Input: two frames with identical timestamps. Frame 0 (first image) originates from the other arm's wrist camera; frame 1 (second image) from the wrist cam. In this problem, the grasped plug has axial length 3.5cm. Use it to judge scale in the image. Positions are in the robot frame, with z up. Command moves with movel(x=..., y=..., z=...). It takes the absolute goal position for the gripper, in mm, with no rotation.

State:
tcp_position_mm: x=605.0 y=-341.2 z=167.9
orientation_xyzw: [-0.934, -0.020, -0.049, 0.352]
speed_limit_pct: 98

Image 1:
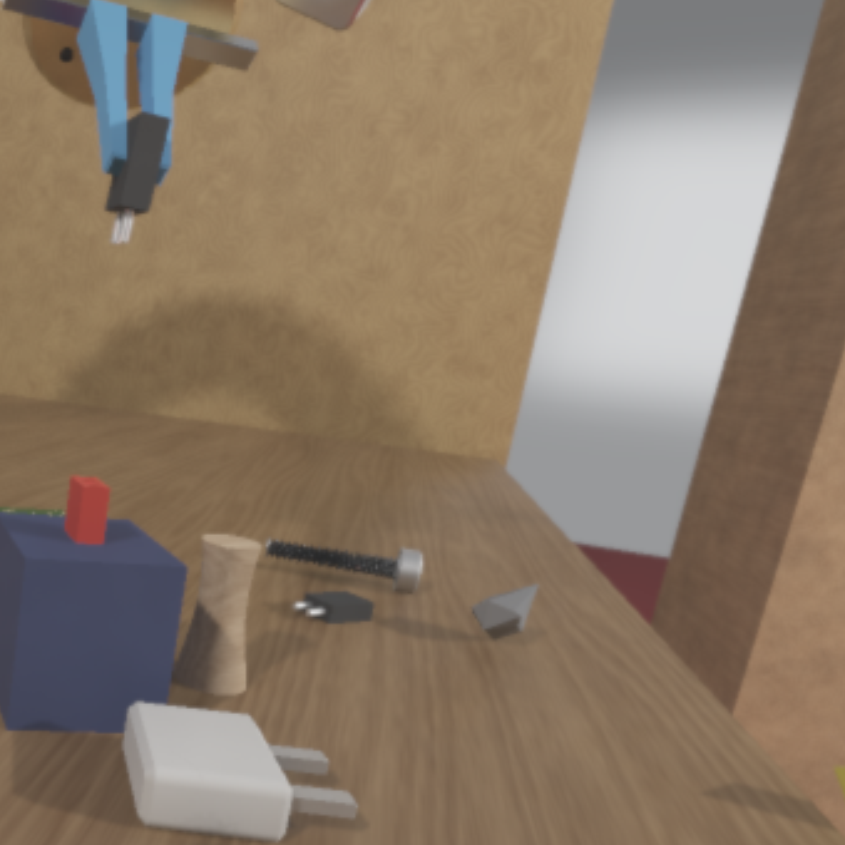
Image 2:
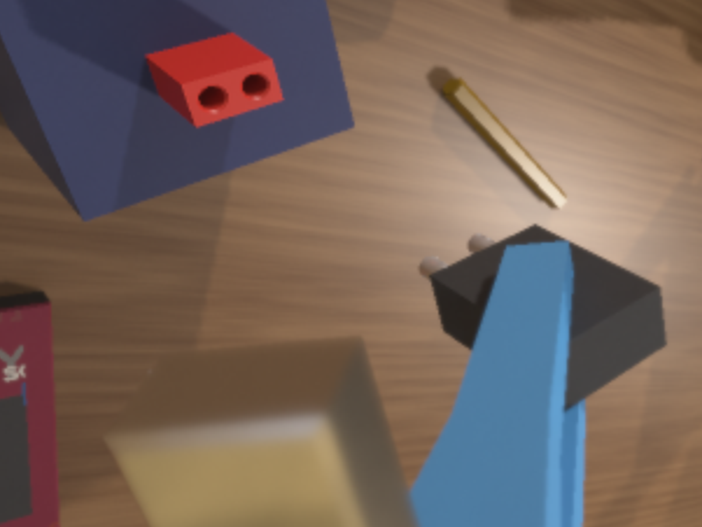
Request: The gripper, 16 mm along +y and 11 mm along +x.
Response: movel(x=616.0, y=-325.2, z=167.9)
